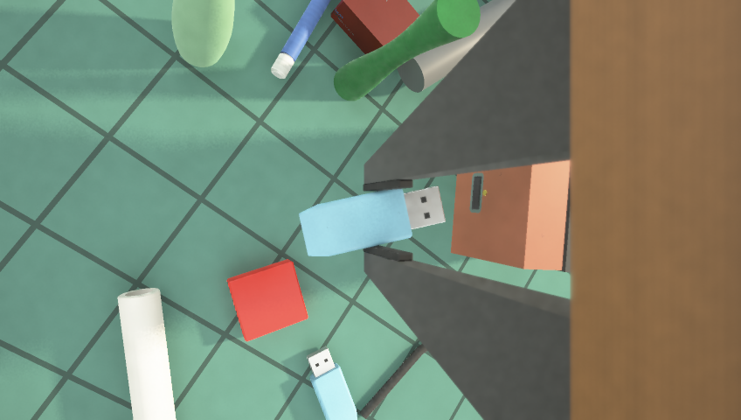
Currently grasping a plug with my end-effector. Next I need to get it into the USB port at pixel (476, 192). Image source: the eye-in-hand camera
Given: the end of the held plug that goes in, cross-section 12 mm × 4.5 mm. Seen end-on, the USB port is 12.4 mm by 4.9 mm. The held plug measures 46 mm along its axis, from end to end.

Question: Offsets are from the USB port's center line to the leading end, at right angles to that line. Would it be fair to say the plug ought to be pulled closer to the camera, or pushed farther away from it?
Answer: pushed
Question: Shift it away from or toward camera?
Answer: Away
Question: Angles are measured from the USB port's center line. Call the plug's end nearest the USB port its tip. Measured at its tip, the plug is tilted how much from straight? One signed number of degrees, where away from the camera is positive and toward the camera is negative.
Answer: -17°
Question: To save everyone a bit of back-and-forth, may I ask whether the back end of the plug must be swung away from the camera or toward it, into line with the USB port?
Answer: Toward
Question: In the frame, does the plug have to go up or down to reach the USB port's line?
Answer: It has to go up in the frame.
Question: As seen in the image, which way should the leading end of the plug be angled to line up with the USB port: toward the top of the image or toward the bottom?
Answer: bottom
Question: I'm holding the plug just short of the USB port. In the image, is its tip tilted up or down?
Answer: Up
